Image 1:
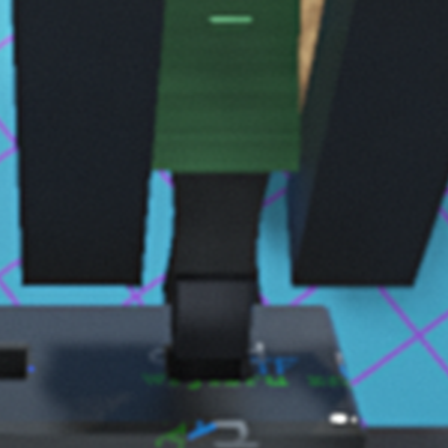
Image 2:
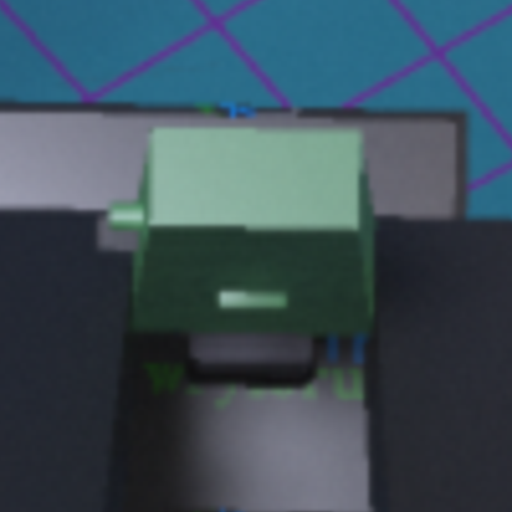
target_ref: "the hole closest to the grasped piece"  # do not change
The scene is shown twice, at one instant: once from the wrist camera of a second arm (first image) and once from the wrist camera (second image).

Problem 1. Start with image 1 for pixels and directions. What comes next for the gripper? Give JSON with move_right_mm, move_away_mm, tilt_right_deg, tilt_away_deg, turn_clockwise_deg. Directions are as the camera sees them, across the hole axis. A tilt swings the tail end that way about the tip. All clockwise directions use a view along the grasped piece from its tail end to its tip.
{"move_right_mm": 0.0, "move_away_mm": 0.0, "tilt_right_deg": 0, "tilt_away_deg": 0, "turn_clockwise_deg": 0}
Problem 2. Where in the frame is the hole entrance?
(207, 361)
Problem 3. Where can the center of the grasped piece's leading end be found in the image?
(208, 342)
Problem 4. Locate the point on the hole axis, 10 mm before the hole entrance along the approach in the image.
(213, 266)
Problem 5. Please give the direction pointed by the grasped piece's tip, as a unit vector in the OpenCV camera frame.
[0.02, 0.83, 0.55]
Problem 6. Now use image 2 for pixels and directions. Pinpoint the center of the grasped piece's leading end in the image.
(251, 317)
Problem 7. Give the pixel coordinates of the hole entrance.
(251, 321)
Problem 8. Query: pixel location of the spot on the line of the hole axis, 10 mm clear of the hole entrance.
(252, 300)
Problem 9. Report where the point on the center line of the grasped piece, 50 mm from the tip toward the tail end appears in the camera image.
(255, 178)
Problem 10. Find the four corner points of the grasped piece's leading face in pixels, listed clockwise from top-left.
(194, 258), (311, 260), (308, 376), (191, 373)
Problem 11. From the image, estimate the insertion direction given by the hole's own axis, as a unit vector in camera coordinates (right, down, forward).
[0.03, 0.11, 0.99]
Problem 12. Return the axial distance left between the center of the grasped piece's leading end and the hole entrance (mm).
2.1 mm
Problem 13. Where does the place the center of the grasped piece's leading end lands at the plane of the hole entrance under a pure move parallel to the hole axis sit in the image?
(251, 321)
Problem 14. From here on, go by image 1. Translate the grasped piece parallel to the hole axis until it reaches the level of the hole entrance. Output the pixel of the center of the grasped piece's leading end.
(207, 361)
